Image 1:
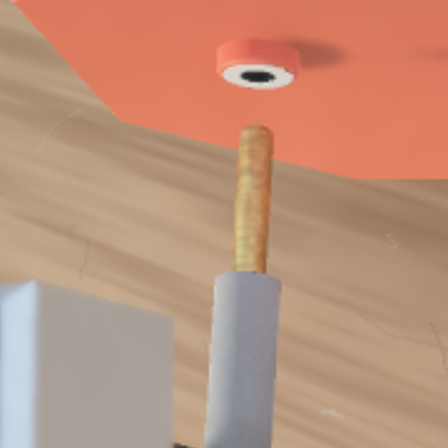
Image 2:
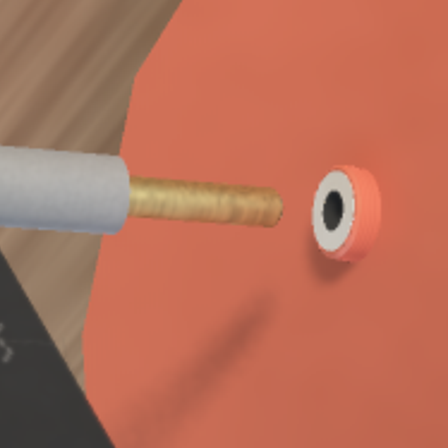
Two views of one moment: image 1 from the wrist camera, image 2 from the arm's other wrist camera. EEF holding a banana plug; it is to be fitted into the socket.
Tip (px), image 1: (257, 129)
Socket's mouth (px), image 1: (257, 76)
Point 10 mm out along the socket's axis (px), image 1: (252, 162)
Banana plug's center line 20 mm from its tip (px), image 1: (247, 298)
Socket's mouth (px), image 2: (333, 210)
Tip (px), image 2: (276, 207)
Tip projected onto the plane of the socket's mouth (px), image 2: (332, 218)
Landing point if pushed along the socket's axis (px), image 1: (260, 74)

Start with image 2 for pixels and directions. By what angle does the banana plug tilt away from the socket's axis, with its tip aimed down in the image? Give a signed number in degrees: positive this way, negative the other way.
-5

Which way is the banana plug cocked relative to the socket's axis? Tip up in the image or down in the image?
Up

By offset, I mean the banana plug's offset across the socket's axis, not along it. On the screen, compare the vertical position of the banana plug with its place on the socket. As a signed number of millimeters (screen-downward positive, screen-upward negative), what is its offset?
+0.8 mm

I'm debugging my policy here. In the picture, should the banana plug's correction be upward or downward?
Upward

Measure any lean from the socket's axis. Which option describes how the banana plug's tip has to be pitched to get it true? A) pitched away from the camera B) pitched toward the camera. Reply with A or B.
B

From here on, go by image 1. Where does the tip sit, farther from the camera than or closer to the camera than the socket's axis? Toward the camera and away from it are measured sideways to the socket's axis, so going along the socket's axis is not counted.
Closer

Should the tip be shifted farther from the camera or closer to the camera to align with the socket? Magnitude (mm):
0.7 mm farther
